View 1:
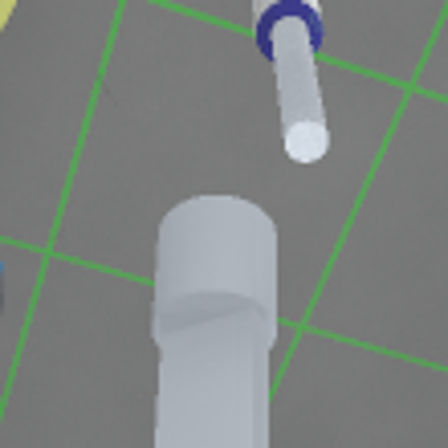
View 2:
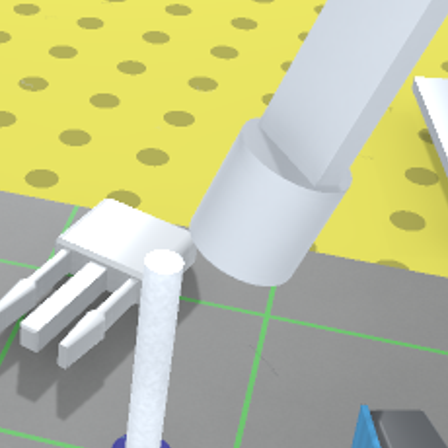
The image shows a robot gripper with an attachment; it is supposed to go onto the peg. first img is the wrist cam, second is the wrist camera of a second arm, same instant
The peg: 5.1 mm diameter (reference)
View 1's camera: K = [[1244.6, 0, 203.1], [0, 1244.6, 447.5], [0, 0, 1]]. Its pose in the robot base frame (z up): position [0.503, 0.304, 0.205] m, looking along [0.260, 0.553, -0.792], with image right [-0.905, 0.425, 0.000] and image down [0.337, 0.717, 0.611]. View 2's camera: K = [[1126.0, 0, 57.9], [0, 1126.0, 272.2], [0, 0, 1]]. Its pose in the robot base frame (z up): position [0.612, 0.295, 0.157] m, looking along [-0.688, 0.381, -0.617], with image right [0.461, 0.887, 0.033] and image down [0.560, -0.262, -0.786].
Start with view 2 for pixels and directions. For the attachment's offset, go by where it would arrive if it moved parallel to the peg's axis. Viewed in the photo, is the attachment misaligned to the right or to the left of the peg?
Right
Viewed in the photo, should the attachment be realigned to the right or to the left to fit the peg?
Left
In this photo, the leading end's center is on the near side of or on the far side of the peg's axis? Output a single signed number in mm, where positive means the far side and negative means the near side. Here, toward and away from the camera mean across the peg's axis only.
-9
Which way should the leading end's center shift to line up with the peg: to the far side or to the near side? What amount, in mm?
9 mm to the far side
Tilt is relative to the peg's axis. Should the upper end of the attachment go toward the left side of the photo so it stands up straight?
Yes
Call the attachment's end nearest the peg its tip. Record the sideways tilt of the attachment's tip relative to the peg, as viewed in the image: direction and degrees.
Left, 18°
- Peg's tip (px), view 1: (306, 141)
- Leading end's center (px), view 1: (217, 235)
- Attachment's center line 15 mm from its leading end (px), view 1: (214, 340)
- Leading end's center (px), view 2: (240, 248)
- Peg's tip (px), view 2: (164, 261)
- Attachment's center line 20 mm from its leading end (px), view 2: (324, 108)
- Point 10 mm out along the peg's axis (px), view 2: (171, 197)
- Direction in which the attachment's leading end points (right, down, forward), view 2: [-0.35, 0.73, 0.59]
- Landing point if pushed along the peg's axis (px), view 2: (229, 313)
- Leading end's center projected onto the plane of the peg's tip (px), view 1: (216, 196)
